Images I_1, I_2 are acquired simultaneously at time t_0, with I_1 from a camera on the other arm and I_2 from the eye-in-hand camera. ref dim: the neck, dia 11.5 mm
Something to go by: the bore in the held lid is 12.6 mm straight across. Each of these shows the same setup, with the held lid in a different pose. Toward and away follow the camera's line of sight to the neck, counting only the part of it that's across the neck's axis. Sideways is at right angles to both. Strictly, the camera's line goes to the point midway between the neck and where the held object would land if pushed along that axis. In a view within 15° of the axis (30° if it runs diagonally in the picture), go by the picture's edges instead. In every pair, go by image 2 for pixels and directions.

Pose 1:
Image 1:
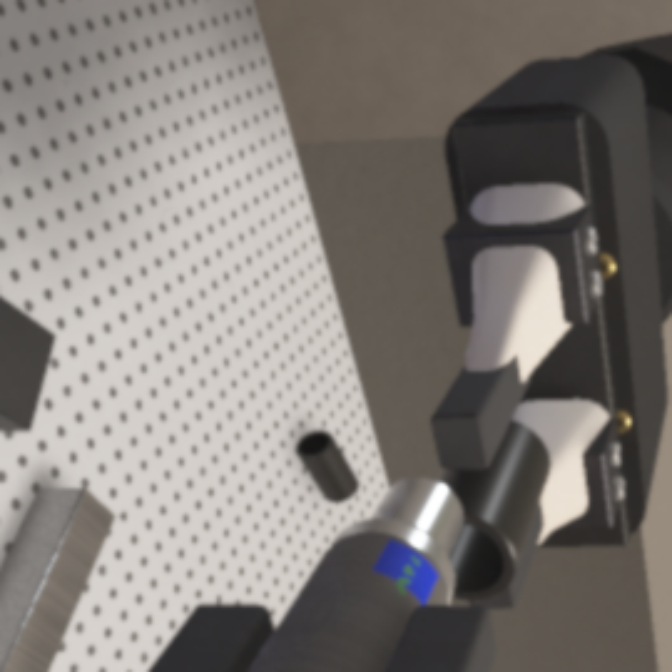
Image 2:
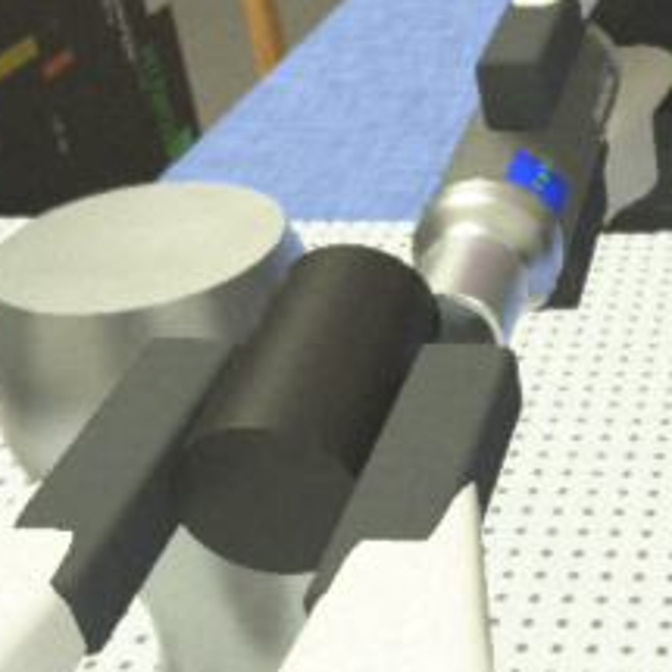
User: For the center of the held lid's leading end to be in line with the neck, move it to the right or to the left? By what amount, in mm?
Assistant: right, 9.2 mm
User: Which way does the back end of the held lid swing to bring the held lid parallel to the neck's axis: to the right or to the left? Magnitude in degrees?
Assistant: left, 2°
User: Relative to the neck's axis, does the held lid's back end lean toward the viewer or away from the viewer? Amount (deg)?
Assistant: toward, 1°
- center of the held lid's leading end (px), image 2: (360, 310)
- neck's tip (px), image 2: (450, 339)
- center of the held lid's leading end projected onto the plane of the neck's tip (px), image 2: (362, 307)
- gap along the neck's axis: 0.5 mm

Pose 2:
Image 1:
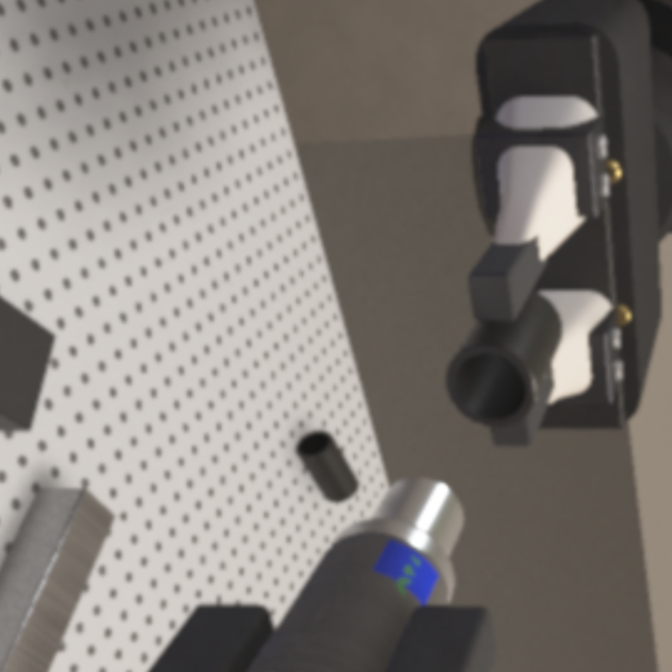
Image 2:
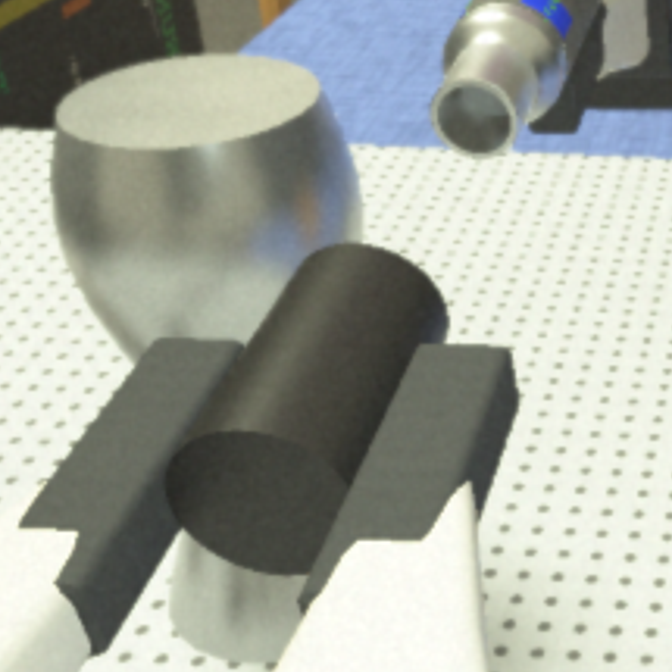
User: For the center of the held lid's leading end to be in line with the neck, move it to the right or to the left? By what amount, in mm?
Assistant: 0.0 mm
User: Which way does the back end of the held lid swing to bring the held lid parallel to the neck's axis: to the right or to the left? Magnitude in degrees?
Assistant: 0°
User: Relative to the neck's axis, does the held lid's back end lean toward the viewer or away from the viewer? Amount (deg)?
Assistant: 0°
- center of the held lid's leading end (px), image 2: (370, 309)
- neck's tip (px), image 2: (474, 120)
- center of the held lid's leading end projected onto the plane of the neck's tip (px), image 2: (474, 120)
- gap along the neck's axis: 42.0 mm

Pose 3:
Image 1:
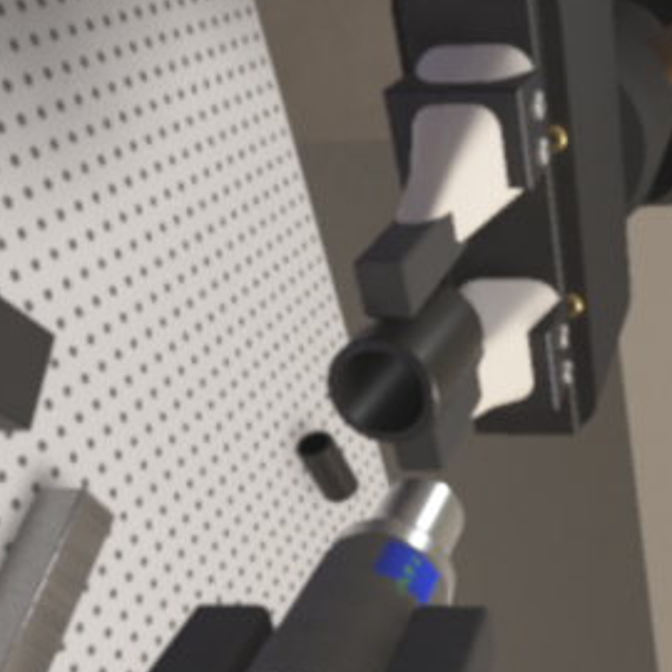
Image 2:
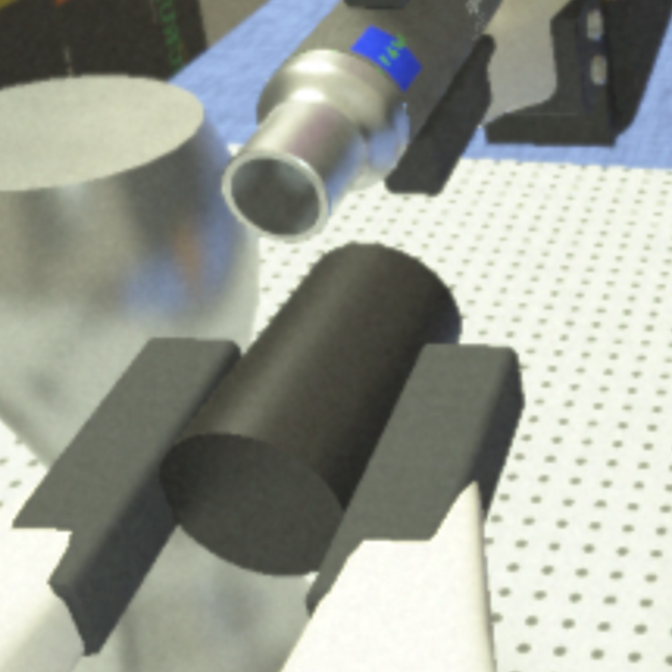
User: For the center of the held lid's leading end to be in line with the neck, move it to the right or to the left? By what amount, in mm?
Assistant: left, 14.9 mm
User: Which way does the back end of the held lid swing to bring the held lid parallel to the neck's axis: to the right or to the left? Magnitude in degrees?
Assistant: right, 3°
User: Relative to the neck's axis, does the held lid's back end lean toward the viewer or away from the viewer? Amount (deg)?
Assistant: away, 2°
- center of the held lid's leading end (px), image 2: (385, 308)
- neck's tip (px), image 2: (275, 197)
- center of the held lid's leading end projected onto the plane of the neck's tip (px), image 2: (415, 254)
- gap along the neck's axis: 9.9 mm

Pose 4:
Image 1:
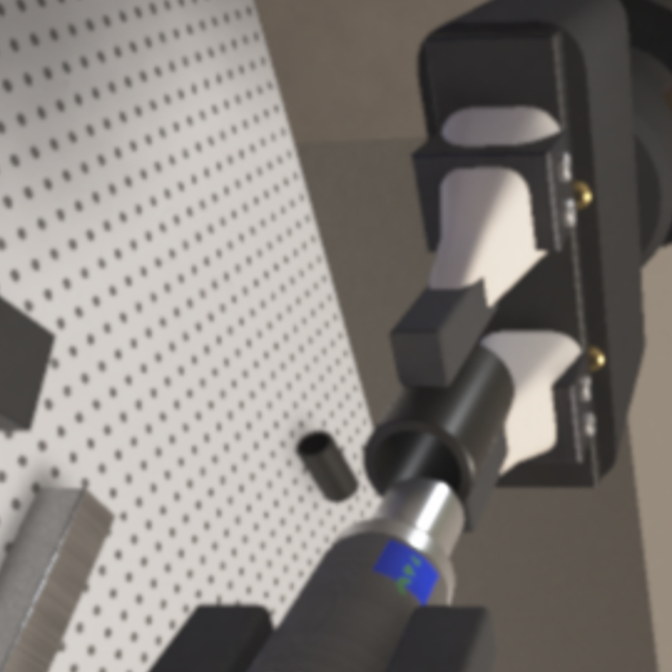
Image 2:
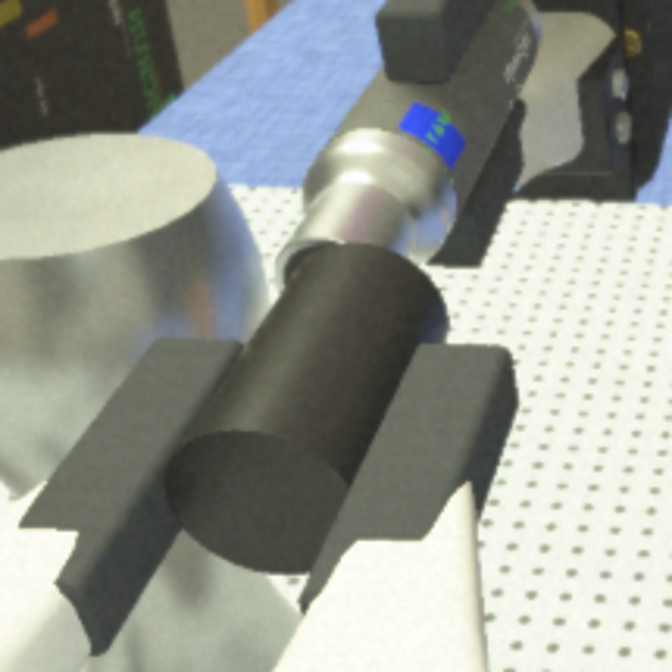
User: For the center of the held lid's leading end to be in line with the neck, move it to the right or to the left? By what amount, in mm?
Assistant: left, 4.7 mm
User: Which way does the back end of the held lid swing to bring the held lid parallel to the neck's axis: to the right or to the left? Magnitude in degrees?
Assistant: 0°
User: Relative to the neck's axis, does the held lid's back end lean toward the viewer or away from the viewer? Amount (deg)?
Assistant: 0°
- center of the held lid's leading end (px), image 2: (370, 309)
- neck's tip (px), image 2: (328, 285)
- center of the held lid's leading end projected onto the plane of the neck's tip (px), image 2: (379, 292)
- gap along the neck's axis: 3.0 mm

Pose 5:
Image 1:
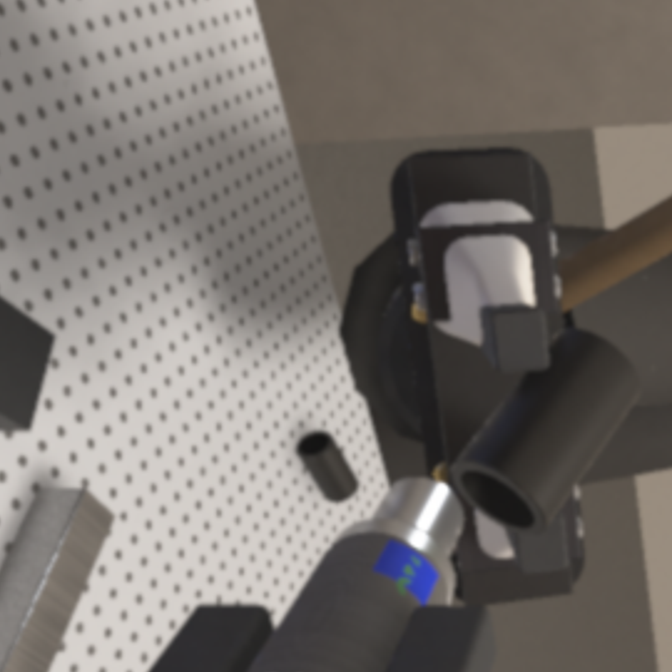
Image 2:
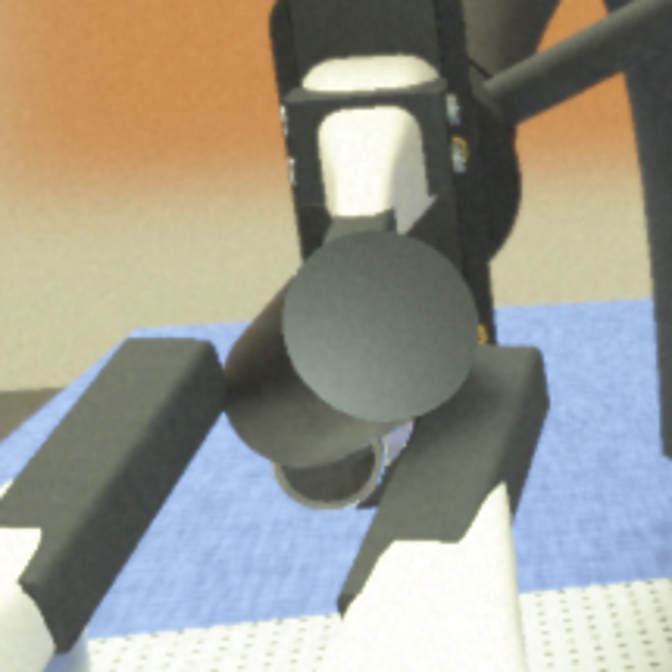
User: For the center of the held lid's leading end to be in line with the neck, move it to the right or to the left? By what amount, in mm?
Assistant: right, 4.3 mm
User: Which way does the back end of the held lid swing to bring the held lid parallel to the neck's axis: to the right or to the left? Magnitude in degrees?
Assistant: left, 10°
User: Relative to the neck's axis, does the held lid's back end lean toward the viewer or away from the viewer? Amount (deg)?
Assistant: toward, 33°
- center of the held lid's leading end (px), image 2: (305, 387)
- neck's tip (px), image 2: (328, 460)
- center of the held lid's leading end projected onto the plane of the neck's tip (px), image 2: (310, 374)
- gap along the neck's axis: 4.5 mm
